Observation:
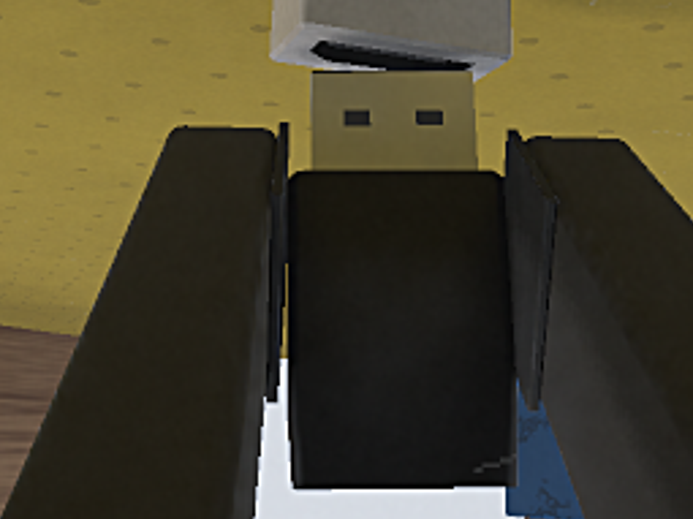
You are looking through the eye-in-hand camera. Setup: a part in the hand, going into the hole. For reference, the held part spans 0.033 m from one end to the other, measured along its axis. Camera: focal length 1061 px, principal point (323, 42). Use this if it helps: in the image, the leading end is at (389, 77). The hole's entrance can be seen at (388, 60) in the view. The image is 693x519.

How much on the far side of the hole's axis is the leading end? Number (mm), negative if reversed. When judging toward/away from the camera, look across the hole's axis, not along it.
0.0
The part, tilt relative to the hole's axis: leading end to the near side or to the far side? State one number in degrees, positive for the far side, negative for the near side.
-1
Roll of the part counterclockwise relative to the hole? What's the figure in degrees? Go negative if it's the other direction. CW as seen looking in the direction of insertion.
17
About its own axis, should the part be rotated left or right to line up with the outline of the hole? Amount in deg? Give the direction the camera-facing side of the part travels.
Right, 17°
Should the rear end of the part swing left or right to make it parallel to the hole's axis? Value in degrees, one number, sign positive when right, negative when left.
-3
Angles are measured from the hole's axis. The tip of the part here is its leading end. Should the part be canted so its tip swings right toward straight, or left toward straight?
Right
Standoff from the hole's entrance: 1.6 mm
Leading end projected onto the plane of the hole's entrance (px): (390, 60)
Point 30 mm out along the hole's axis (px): (379, 419)
